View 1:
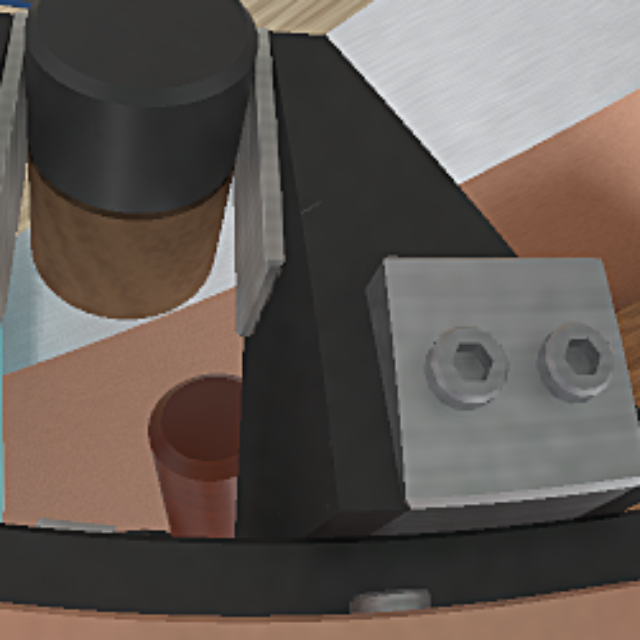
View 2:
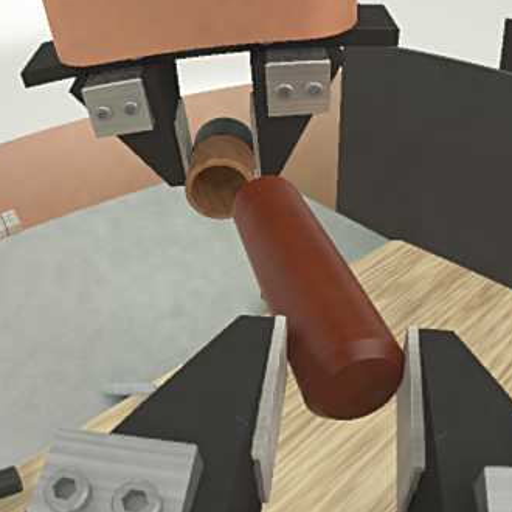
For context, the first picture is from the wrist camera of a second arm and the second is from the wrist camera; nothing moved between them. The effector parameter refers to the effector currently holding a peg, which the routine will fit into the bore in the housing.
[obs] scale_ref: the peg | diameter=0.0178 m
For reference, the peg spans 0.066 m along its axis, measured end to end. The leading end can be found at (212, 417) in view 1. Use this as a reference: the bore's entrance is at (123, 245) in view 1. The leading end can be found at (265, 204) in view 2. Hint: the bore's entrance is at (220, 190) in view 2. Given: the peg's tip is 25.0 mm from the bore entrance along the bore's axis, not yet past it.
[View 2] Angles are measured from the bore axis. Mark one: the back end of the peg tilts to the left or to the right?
right
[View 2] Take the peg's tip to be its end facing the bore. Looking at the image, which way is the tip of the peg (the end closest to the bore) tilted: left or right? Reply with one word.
left
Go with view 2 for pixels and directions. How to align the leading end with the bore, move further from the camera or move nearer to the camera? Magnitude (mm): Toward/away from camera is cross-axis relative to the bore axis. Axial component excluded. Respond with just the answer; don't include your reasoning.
further, 11.1 mm
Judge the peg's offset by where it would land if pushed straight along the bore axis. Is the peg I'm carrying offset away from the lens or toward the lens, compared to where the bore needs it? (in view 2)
It's offset toward the lens.
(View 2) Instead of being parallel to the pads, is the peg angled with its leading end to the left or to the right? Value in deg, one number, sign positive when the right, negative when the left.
-22
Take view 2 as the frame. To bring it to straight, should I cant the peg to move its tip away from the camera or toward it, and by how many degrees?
Tip toward the camera, 7°
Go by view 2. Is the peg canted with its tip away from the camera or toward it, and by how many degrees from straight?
Tip away from the camera, 7°
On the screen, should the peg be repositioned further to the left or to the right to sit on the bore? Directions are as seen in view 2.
It should be repositioned further to the left.
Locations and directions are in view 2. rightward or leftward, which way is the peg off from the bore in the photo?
rightward
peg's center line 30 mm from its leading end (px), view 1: (223, 512)
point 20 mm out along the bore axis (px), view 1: (114, 335)
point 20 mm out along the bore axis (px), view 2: (216, 228)
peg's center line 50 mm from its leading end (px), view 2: (327, 325)
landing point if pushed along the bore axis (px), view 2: (263, 159)
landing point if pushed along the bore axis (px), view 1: (243, 317)
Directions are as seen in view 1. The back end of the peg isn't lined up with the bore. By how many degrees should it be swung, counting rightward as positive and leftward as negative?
-12°
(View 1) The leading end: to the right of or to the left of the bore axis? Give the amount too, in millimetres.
right, 15.1 mm
